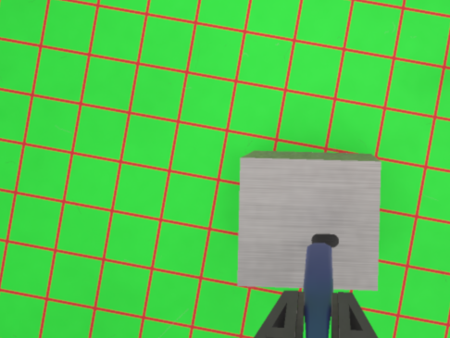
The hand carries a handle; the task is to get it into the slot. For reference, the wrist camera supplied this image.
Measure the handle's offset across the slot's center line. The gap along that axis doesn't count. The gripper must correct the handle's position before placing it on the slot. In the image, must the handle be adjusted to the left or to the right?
To the right
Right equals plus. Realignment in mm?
2.7 mm
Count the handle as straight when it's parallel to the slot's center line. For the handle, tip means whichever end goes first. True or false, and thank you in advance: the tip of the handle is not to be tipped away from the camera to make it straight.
False
